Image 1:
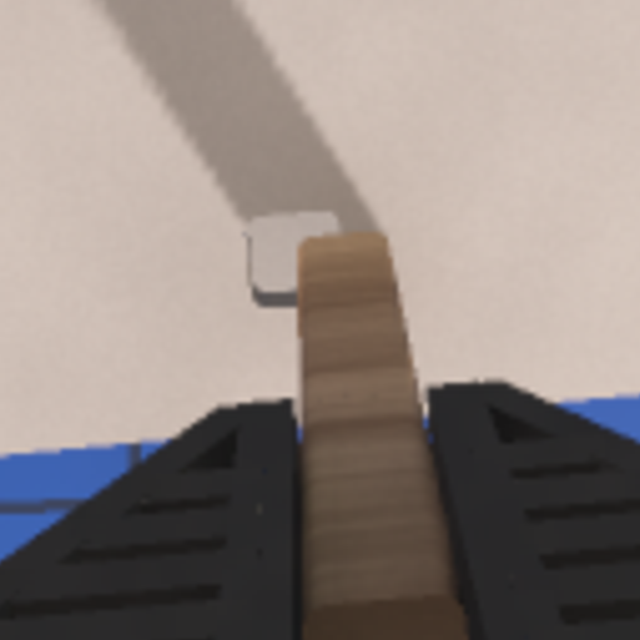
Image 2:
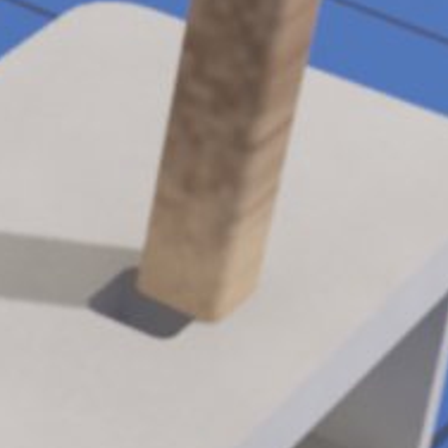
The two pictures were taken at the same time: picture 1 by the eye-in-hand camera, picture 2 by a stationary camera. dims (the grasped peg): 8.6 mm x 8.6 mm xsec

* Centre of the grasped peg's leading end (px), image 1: (346, 278)
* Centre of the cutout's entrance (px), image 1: (295, 259)
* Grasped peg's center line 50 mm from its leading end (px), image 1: (365, 456)
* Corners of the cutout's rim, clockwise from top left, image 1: (243, 217), (338, 208), (346, 301), (252, 310)
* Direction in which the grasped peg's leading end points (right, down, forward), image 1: [-0.02, -0.22, 0.98]
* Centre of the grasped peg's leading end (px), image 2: (196, 285)
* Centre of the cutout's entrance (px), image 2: (149, 302)
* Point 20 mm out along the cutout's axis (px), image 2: (177, 105)
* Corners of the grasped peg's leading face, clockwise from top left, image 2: (130, 287), (179, 244), (263, 283), (215, 327)
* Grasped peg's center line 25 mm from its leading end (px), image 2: (246, 42)
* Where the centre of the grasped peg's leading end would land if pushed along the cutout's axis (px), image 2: (196, 288)
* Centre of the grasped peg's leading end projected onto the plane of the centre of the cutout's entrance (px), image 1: (346, 277)

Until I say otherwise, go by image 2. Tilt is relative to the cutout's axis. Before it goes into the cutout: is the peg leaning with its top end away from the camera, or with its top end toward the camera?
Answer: toward

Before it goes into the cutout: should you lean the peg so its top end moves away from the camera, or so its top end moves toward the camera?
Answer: away

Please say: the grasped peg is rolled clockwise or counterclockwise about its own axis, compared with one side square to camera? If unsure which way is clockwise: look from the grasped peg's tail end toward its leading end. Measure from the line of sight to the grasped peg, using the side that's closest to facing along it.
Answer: Clockwise

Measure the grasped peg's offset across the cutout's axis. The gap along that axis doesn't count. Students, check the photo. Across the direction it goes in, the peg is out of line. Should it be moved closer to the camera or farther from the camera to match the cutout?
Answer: Closer

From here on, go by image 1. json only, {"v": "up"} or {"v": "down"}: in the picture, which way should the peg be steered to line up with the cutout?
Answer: {"v": "up"}

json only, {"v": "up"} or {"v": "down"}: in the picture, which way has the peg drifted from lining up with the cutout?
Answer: {"v": "down"}
